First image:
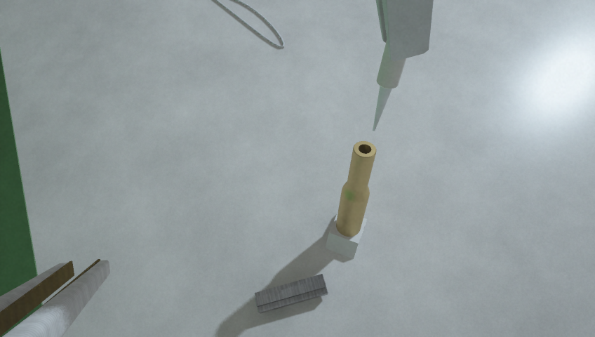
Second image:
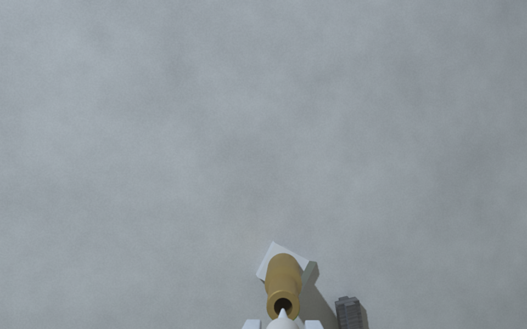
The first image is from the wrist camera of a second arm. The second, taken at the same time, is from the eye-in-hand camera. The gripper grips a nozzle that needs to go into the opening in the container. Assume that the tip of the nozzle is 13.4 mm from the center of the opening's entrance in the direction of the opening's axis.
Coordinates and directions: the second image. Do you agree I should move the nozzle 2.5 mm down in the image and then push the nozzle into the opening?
No. Swing the nozzle's tail end 2° down in the image, pivoting on its tip. Then make that move, and push it straight in.
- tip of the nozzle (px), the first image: (373, 130)
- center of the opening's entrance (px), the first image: (364, 148)
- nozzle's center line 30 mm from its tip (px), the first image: (387, 81)
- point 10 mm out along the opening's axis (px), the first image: (367, 135)
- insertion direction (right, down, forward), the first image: [-0.01, 0.64, 0.77]
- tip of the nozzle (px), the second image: (282, 310)
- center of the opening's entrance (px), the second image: (283, 307)
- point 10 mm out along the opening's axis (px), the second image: (283, 315)
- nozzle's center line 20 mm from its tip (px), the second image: (283, 326)
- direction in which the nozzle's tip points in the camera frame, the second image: [0.05, 0.10, 0.99]
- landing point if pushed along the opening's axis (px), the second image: (283, 300)
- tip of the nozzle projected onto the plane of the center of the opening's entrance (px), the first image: (369, 148)
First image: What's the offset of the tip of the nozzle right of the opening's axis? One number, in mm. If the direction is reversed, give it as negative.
+2.4
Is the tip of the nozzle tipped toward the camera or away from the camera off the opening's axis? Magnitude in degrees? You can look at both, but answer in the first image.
toward, 1°
